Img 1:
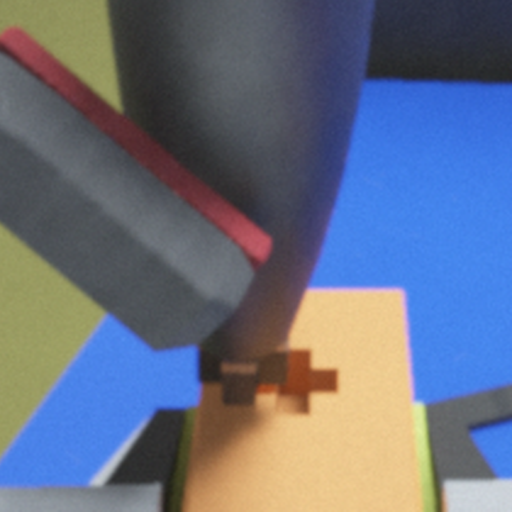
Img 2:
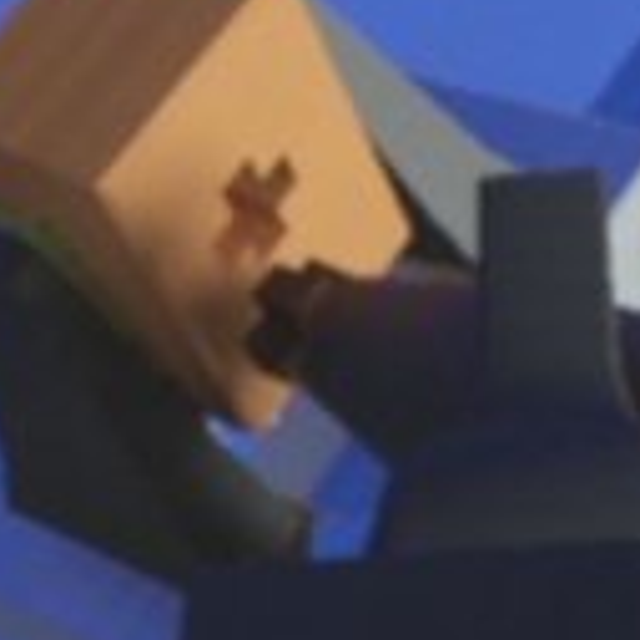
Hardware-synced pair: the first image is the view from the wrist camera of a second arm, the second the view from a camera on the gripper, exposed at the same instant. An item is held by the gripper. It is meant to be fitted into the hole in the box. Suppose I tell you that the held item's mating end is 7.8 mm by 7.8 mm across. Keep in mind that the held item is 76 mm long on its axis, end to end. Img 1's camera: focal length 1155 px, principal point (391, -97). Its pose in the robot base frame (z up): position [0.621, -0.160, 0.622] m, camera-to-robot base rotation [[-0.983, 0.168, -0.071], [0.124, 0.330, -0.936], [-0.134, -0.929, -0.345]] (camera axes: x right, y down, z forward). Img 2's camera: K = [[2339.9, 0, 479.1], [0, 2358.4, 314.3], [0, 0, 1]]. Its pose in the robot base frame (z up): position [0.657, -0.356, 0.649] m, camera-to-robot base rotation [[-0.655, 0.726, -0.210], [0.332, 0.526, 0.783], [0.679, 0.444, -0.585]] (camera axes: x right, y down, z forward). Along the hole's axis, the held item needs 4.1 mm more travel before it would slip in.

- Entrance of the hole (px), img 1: (294, 380)
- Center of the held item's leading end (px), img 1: (243, 372)
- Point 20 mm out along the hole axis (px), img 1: (297, 198)
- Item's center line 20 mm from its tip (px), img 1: (242, 180)
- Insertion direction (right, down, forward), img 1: [-0.04, 0.93, 0.37]
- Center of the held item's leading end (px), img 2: (280, 311)
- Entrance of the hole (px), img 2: (255, 212)
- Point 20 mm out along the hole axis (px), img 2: (501, 315)
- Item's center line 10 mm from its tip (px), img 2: (401, 365)
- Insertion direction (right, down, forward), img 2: [-0.80, -0.33, 0.50]
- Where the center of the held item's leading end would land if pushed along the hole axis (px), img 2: (233, 290)
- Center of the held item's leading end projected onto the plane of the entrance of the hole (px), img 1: (243, 408)

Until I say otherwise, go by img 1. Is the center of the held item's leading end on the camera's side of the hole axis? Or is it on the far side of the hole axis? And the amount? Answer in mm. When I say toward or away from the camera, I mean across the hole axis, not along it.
3.0 mm to the camera's side

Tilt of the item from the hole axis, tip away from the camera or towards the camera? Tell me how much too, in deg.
0°

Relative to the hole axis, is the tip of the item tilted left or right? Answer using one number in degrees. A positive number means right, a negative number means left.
0

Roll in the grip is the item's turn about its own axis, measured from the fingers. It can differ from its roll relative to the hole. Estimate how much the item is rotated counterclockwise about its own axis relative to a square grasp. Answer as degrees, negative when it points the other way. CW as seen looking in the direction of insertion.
15

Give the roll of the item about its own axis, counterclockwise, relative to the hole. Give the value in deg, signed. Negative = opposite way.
-2
